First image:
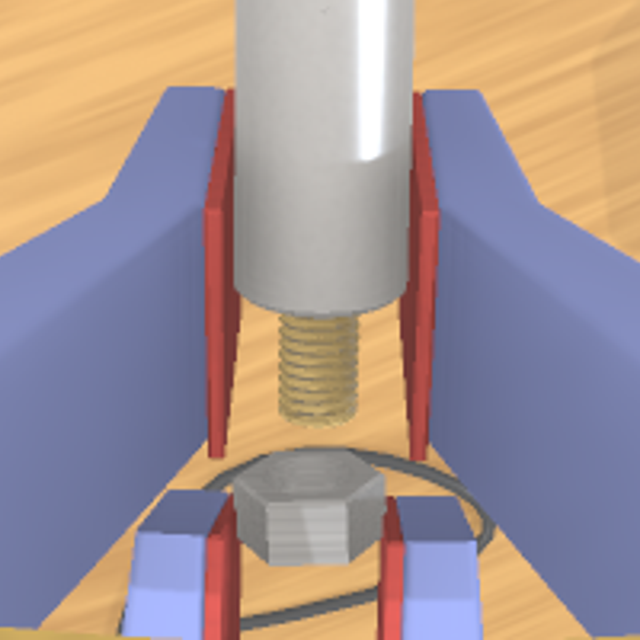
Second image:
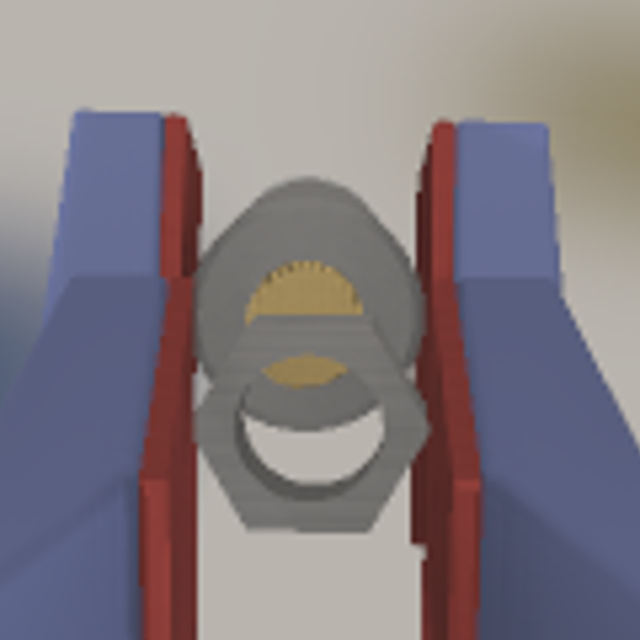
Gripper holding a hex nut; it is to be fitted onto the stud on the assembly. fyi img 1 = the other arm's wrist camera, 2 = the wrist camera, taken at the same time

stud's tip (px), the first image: (317, 413)
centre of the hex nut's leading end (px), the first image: (308, 474)
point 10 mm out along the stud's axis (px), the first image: (315, 528)
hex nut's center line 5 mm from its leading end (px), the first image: (311, 534)
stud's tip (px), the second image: (305, 329)
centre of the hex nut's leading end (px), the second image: (314, 414)
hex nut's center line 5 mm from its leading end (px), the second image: (308, 428)
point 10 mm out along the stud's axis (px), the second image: (304, 345)
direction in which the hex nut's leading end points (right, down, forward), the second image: [0.07, 0.13, 0.99]
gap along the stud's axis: 3.3 mm
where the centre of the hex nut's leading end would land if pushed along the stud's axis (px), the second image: (314, 406)
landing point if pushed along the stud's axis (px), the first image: (309, 434)
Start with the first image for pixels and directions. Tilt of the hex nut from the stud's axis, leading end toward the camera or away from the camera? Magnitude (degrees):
1.7 deg away
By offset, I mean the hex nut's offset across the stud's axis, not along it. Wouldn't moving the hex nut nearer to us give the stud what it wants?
No
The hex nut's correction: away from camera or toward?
Away from the camera.
